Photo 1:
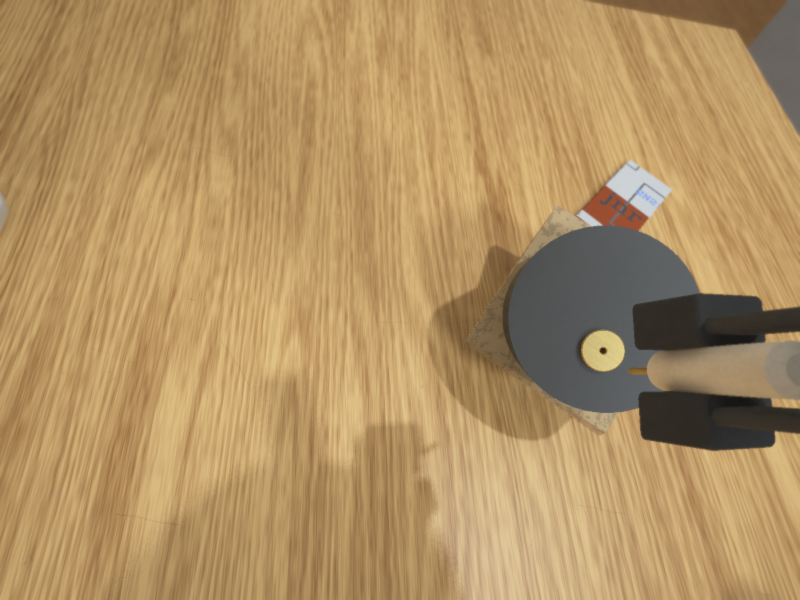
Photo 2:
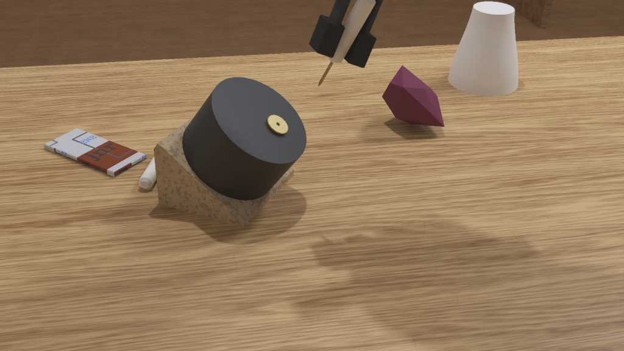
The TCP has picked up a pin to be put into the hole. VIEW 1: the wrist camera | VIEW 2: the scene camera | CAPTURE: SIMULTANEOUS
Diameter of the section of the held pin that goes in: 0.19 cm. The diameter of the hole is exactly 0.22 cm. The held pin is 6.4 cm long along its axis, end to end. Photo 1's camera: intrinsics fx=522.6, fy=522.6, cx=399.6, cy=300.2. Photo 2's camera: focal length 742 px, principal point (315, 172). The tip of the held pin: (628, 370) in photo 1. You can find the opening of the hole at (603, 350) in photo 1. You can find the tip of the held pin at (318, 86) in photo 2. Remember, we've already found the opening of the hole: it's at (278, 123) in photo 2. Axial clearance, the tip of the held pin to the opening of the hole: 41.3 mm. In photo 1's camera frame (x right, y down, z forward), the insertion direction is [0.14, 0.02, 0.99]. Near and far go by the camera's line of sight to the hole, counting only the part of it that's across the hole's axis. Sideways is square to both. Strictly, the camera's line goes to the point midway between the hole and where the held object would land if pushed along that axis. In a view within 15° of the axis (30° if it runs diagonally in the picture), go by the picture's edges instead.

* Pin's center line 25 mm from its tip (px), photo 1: (674, 370)
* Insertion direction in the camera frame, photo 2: [-0.54, 0.57, 0.62]
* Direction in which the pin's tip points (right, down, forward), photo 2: [-0.43, 0.70, 0.57]
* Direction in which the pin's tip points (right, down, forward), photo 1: [0.00, 0.13, 0.99]
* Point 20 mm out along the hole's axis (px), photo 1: (618, 355)
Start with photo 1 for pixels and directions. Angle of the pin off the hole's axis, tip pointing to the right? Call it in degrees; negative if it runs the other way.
-8
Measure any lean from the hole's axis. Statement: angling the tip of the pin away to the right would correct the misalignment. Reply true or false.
true
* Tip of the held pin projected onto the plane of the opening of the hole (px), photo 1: (593, 357)
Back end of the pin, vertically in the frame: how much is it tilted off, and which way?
6°, up
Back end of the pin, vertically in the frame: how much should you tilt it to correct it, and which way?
6°, down
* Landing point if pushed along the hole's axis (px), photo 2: (281, 129)
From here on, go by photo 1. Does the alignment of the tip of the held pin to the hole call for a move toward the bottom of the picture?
No
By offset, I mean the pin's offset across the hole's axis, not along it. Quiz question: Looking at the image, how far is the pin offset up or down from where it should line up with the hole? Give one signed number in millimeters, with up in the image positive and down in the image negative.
-3 mm
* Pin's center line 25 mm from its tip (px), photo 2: (337, 52)
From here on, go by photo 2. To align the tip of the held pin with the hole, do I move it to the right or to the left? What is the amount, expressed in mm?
4 mm left
